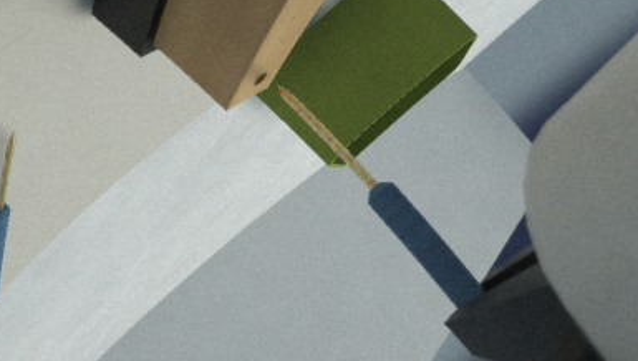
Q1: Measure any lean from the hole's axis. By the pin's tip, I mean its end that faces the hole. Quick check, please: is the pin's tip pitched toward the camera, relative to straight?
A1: No
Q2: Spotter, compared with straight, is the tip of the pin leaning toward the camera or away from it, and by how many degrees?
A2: Away from the camera, 9°
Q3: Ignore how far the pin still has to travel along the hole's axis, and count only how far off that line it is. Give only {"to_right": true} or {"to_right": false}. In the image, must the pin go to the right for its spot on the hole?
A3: {"to_right": false}
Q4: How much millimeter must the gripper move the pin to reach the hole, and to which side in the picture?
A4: 1.6 mm to the left
